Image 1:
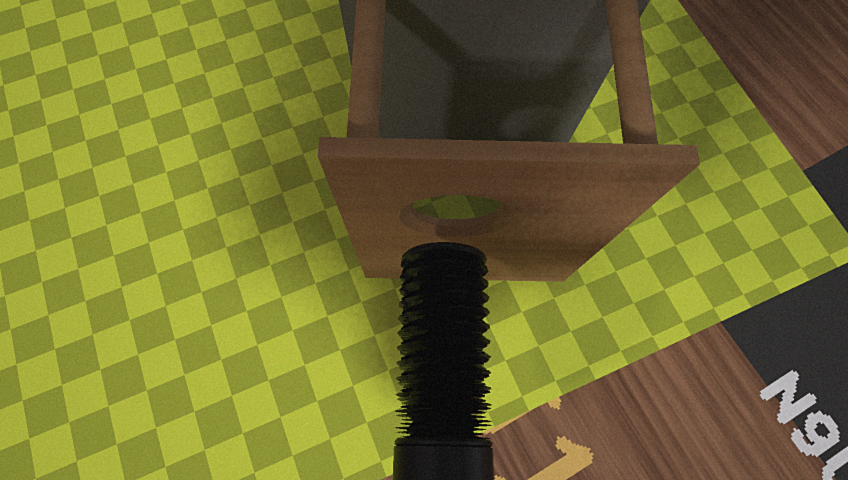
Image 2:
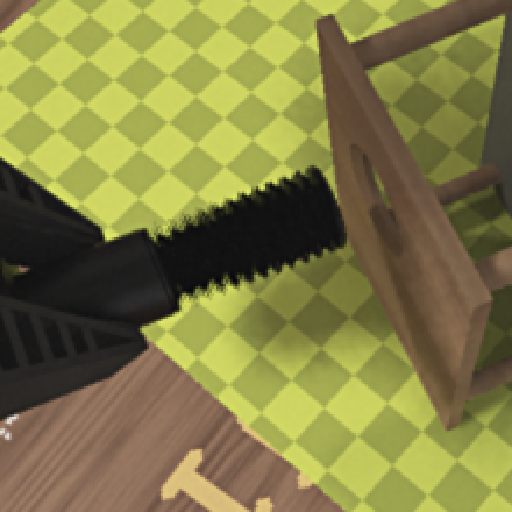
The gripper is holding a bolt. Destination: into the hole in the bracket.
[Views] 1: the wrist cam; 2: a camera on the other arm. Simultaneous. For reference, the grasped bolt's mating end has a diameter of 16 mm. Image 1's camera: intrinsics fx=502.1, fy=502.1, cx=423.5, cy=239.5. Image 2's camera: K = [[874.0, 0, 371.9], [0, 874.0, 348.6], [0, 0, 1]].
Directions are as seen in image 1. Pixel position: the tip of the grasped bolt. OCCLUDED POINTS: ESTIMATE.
(444, 257)

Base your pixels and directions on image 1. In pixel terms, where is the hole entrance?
(456, 218)

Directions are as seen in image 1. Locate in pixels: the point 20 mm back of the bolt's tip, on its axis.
(443, 370)

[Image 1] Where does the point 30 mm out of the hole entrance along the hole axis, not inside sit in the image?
(457, 384)

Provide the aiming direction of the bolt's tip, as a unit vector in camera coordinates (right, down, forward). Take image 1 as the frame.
[0.02, -0.92, 0.39]

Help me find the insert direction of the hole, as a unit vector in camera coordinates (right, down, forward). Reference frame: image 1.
[0.02, -0.95, 0.32]

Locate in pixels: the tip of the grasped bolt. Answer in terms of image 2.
(329, 206)

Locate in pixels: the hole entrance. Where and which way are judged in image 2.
(375, 201)

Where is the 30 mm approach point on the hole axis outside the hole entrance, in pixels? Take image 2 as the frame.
(218, 268)

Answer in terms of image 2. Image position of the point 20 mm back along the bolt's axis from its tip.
(223, 247)

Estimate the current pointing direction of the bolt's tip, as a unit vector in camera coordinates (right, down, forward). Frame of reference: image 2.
[0.91, -0.38, 0.19]

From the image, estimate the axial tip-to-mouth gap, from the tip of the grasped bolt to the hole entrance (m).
0.0078

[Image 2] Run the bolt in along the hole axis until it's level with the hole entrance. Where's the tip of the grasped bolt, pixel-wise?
(370, 189)

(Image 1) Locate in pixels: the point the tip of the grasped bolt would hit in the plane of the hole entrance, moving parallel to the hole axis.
(444, 217)

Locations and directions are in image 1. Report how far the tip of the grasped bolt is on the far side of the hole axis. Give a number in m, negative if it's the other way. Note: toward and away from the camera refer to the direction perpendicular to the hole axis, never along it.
-0.0006

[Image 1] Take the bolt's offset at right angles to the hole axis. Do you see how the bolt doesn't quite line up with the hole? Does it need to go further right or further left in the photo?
It needs to go further right.

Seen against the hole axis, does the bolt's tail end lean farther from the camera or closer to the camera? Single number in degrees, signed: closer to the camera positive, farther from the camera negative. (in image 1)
4

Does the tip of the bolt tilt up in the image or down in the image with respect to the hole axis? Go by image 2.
down
